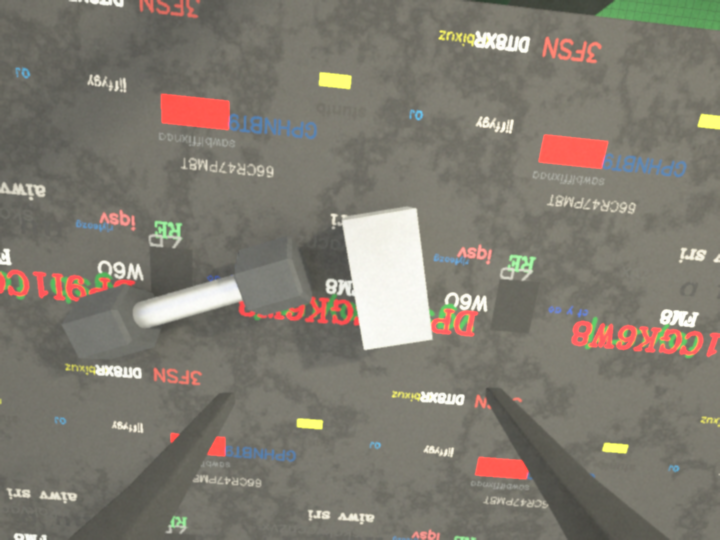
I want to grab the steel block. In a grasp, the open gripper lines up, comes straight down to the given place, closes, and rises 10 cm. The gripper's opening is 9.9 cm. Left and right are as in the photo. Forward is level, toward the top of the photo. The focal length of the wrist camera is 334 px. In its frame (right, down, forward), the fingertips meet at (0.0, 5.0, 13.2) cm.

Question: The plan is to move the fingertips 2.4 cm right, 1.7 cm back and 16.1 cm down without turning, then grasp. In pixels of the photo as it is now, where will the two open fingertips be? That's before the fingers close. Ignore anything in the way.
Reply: (329, 306) and (442, 305)

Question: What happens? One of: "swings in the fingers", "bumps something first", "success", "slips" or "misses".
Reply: swings in the fingers

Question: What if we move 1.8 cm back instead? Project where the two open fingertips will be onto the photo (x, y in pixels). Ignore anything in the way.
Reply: (238, 437) and (481, 433)

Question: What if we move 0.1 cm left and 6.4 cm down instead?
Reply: (272, 332) and (442, 330)

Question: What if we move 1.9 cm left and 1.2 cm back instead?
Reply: (190, 425) and (436, 421)

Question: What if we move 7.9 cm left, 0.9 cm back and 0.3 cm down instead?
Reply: (44, 414) and (287, 409)

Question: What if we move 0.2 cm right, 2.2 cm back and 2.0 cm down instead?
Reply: (258, 414) and (469, 410)

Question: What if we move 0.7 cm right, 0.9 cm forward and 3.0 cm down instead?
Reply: (270, 343) and (478, 339)

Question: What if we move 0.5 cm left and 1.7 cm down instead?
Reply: (238, 375) and (460, 371)

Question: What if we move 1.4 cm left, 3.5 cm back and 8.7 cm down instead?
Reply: (264, 368) and (411, 365)
